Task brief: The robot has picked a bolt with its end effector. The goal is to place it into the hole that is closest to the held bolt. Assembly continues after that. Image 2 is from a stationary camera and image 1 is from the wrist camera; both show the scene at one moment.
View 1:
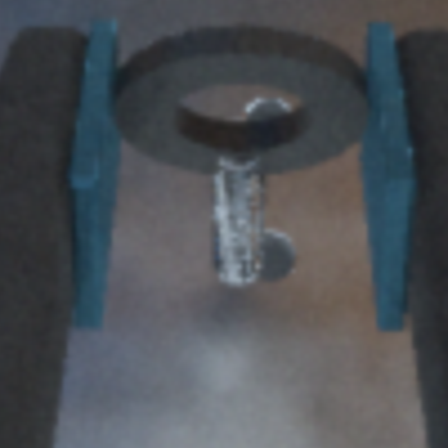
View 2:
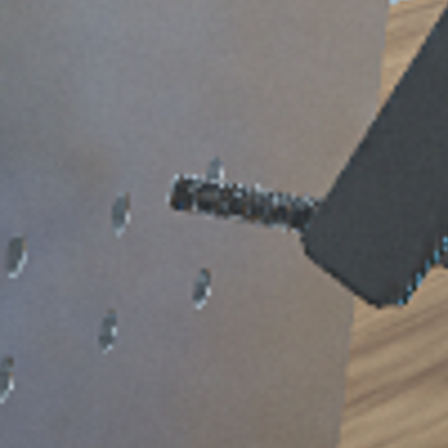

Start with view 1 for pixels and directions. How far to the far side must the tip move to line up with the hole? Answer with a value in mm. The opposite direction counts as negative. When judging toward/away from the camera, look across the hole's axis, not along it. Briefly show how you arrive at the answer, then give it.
View 1: tip at [237, 263], hole at [269, 256]
View 2: tip at [175, 191], hole at [120, 213]
Let g be the gap along the axis, d the offset away from view 1's camera, and s the offset to the right in view 1
s ≈ -2.7 mm
In view 1 it looks -0.7 mm out along the axis: 0.4 g + 0.92 d + 0.02 s = -0.7
In view 2 it looks 5.3 mm out along the axis: 0.93 g + 0.07 d - 0.37 s = 5.3
Solving: g = 4.8 mm, d = -2.8 mm
Answer: 2.8
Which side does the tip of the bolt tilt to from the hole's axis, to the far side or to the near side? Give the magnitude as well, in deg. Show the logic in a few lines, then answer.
Tip at [237, 263]
30 mm back along its center line: [242, 80]
If it were straight, that would be at [242, 80]
The difference has a component of 0.0 px to the near side
At about 13.2 px/mm, that's 0.0 / 13.2 = 0.0 mm
Its rear end leans asin(0.0 / 30) = 0° that way
Answer: 0 deg
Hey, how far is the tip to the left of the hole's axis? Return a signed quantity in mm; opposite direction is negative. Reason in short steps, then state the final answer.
Tip at [237, 263], hole at [269, 256]
Gap along the axis ≈ 4.9 mm
Pushed straight in, it lands at [236, 286]
Its miss has a component of 31.7 px left
Scale that way ≈ 11.92 px/mm
Offset = 31.7 / 11.92 = 2.7 mm
Answer: 2.7
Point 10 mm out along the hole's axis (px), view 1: [273, 205]
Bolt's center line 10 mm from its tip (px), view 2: [264, 207]
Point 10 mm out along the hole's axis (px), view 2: [208, 229]
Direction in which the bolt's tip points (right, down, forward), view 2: [-0.86, -0.17, 0.49]
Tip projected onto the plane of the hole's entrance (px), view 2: [133, 183]
